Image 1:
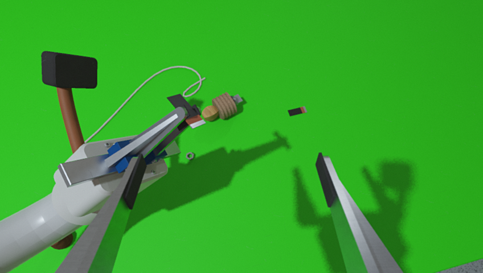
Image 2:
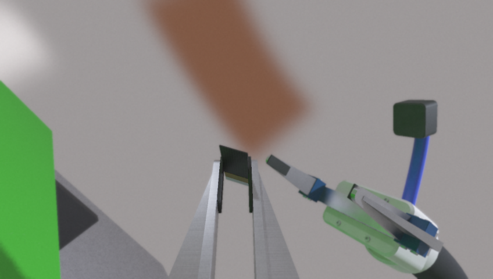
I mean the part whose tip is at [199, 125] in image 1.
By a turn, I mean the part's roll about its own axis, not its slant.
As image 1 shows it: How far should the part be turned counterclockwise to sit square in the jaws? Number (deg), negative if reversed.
-20.0
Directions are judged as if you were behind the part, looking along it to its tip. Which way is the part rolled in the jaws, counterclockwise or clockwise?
Clockwise
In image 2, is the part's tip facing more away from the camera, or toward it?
Away
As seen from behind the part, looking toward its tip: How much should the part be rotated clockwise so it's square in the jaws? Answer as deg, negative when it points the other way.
-20.0
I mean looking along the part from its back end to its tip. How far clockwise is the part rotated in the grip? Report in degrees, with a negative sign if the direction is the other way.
20.0
